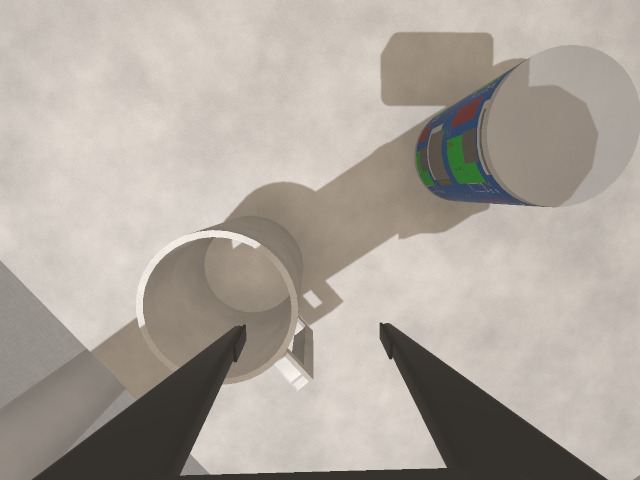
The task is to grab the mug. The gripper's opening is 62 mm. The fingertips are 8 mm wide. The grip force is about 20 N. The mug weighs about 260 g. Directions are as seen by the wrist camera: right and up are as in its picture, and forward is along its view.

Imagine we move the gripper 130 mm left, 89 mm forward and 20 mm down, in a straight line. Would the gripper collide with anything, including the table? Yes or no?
Yes

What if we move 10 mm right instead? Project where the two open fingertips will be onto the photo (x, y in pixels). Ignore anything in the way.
(268, 332) and (401, 330)

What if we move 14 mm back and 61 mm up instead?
(238, 196) and (385, 195)

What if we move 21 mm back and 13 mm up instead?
(234, 315) and (388, 312)

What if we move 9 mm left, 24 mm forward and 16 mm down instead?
(240, 348) and (354, 346)
